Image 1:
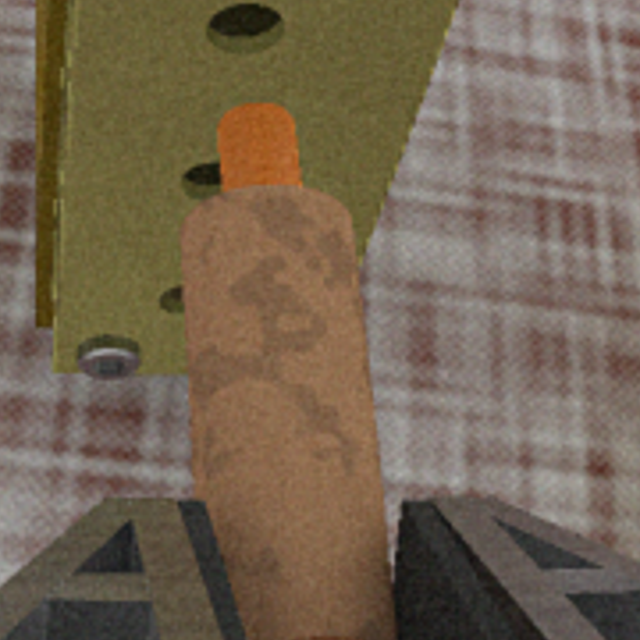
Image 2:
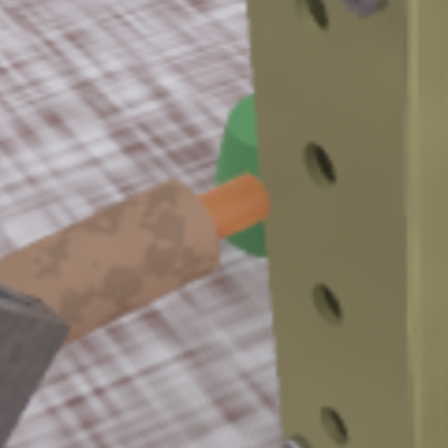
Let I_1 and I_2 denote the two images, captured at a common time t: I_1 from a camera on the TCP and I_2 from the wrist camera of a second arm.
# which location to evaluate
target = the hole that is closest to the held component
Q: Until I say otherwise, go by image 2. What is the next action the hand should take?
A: It's lined up and straight, so slide it straight in.

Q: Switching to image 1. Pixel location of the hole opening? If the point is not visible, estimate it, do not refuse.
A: (245, 29)

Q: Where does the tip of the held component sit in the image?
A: (255, 124)

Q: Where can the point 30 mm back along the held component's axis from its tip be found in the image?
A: (291, 537)

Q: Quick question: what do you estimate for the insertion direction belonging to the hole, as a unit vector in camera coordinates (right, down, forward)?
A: [0.01, -0.88, 0.47]

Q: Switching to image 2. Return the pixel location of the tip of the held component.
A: (256, 195)

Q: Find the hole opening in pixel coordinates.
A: (319, 166)

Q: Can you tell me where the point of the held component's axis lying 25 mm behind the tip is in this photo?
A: (56, 290)

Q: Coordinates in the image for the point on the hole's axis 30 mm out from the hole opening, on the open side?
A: (86, 275)

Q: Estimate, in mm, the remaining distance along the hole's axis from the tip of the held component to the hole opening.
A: 8.6 mm

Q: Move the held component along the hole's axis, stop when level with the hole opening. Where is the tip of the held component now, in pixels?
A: (319, 166)

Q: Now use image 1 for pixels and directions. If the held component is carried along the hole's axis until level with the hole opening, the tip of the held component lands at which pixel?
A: (245, 29)
